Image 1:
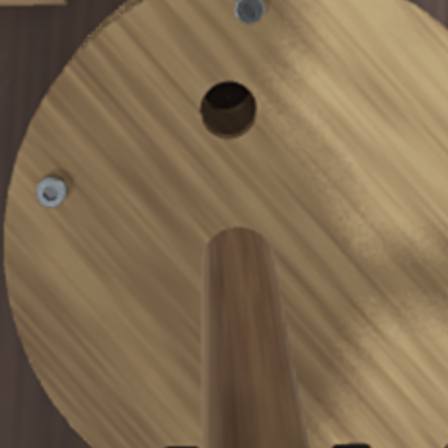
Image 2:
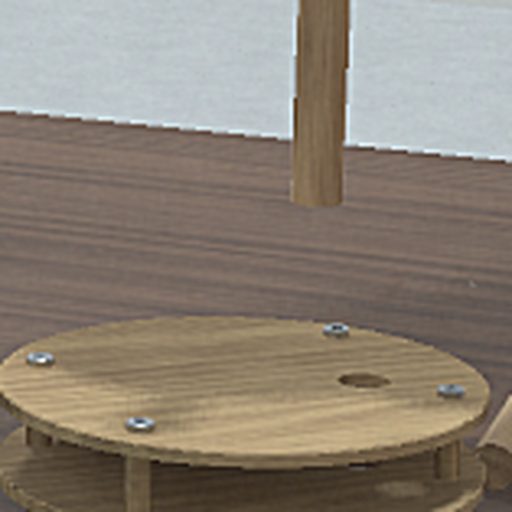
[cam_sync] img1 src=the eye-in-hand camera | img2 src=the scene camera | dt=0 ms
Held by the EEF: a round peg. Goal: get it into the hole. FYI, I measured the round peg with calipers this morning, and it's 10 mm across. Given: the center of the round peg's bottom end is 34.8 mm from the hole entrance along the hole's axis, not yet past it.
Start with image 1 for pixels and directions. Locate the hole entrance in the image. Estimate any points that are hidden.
(228, 110)

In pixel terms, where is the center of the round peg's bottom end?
(237, 264)

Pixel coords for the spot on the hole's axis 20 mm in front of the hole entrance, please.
(232, 146)

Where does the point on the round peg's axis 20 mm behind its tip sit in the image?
(245, 347)

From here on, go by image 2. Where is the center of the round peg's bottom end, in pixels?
(316, 201)

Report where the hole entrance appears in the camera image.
(364, 380)

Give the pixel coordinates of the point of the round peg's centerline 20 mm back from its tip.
(320, 98)

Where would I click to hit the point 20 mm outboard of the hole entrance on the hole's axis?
(369, 281)

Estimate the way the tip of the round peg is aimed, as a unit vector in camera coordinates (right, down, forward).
[-0.03, 0.95, 0.32]

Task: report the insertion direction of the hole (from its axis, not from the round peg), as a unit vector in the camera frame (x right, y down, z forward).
[-0.03, 0.95, 0.32]

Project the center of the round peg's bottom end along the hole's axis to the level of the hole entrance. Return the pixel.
(308, 374)

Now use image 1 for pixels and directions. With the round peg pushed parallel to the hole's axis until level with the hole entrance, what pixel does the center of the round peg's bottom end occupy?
(229, 173)

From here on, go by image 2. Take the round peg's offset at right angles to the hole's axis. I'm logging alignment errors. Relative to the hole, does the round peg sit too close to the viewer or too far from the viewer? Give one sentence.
It sits too far from the viewer.

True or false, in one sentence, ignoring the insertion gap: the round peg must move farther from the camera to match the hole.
False, it must not move farther from the camera.

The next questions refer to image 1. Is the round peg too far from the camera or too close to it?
Too far from the camera, by 11.1 mm.

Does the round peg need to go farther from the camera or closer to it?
Closer to the camera, by 11.1 mm.
